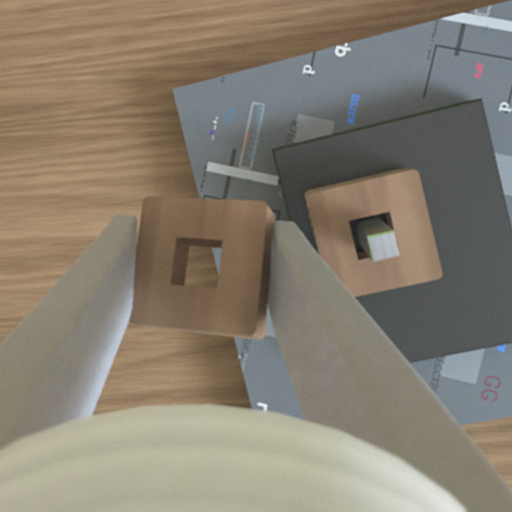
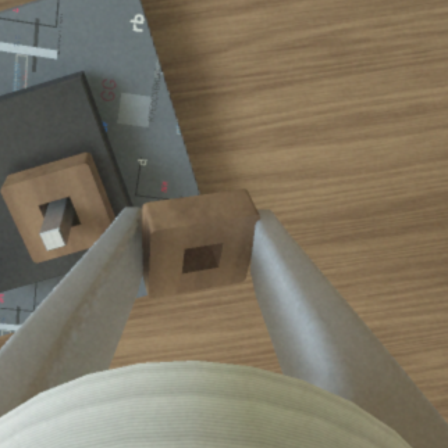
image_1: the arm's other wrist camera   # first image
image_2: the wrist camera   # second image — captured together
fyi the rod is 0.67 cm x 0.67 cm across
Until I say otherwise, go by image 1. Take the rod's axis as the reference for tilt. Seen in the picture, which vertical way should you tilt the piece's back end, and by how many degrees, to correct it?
Down, 20°
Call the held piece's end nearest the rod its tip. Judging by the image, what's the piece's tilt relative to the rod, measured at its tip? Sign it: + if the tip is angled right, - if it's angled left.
11°
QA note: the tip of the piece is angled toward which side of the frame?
Right
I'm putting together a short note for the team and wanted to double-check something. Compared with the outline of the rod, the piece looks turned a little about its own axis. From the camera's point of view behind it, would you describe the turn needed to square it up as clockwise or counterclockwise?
Counterclockwise
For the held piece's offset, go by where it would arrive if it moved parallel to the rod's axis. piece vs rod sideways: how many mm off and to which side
43.4 mm, left
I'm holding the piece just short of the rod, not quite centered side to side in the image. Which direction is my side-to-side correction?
Rightward.
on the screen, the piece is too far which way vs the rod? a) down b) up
a
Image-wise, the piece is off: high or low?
Low
